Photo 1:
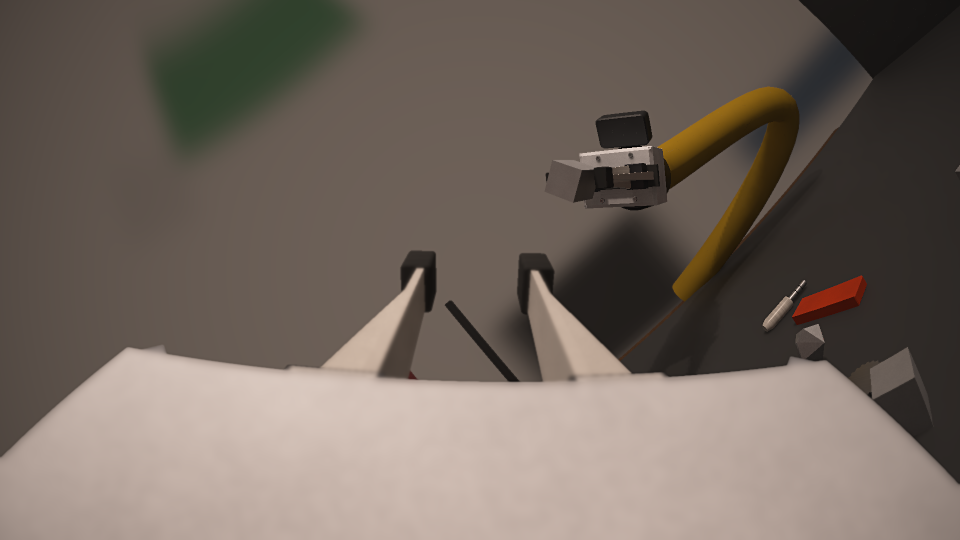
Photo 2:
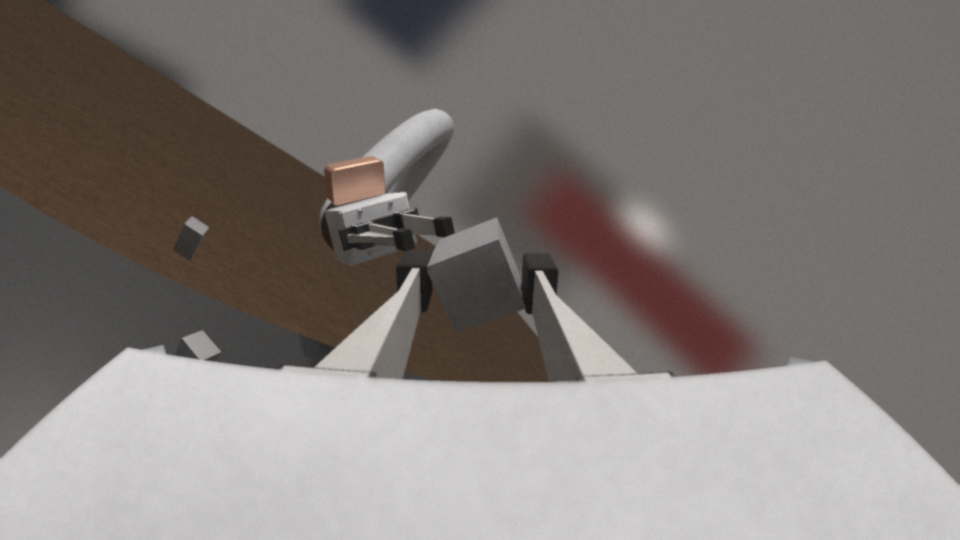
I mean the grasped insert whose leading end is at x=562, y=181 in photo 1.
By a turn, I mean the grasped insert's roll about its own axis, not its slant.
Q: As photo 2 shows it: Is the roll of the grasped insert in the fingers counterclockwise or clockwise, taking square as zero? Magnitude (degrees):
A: counterclockwise, 23.2°
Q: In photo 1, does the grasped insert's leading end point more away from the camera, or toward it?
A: toward
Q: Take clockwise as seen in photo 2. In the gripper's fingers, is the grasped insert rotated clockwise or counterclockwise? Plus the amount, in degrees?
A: counterclockwise, 23.2°
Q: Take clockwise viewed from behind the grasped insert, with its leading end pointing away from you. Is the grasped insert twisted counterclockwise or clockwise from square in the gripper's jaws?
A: counterclockwise
